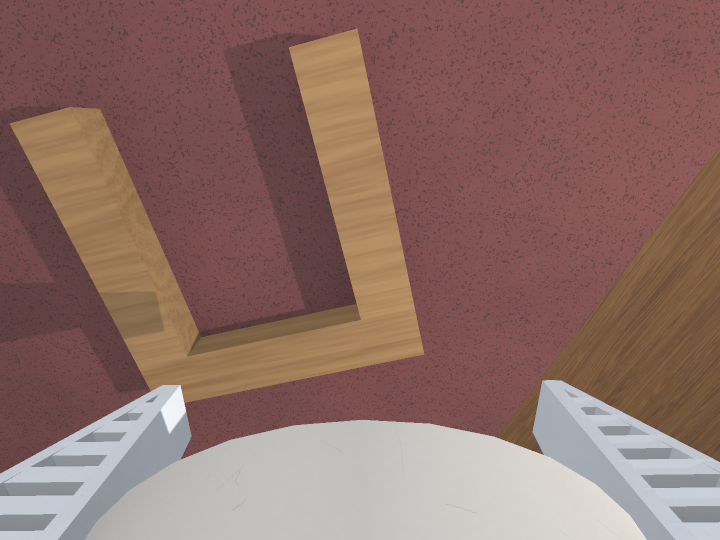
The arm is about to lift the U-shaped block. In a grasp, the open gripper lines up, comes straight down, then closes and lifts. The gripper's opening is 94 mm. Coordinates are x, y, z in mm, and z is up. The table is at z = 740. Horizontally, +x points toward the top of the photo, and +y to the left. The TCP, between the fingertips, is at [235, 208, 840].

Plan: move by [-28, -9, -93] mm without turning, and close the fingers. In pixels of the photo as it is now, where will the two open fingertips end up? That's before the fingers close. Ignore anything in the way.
[287, 328] and [467, 326]

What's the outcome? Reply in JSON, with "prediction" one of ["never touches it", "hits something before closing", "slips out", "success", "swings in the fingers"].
{"prediction": "hits something before closing"}

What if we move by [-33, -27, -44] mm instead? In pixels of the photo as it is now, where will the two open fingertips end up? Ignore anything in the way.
[311, 400] and [542, 397]

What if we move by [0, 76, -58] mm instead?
[58, 312] and [288, 309]

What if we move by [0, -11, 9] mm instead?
[215, 437] and [598, 432]

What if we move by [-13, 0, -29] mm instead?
[228, 383] and [494, 379]
